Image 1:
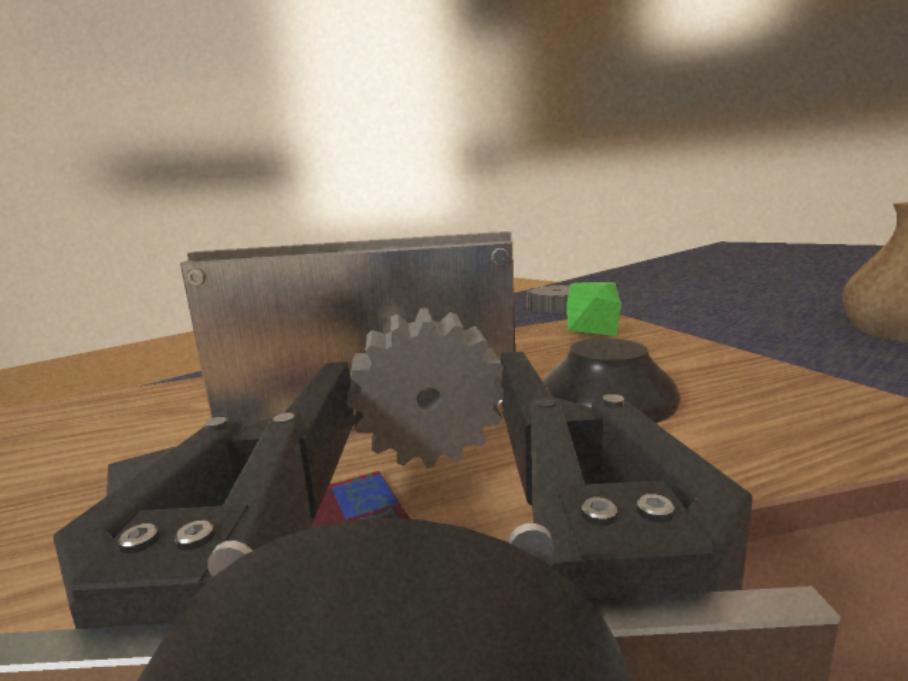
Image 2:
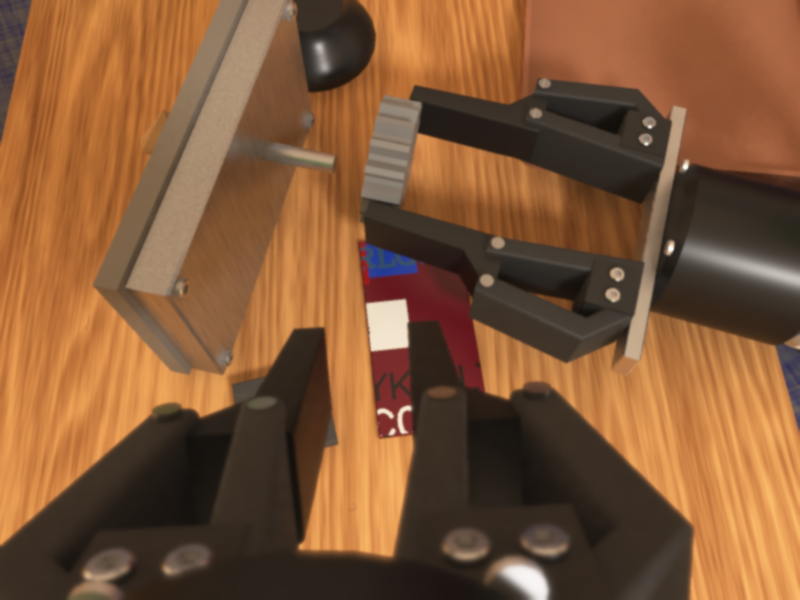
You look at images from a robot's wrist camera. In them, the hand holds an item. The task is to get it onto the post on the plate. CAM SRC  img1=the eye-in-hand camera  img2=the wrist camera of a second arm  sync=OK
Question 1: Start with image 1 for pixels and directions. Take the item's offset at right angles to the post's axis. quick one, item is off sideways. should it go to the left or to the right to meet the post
to the left

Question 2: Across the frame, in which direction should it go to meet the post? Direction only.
left

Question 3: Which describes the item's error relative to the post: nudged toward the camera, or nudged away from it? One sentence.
It's nudged away from the camera.

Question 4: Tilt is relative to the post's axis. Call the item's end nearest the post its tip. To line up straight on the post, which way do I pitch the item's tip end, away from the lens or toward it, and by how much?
Away from the lens, 3.7°

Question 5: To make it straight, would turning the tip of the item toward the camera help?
No

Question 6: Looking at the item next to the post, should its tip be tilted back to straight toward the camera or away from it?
Its tip should be tilted back away from the camera.

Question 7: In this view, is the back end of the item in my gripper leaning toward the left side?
No

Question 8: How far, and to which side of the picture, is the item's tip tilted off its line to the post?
2.2° to the left

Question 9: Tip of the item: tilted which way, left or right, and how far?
2.2° to the left
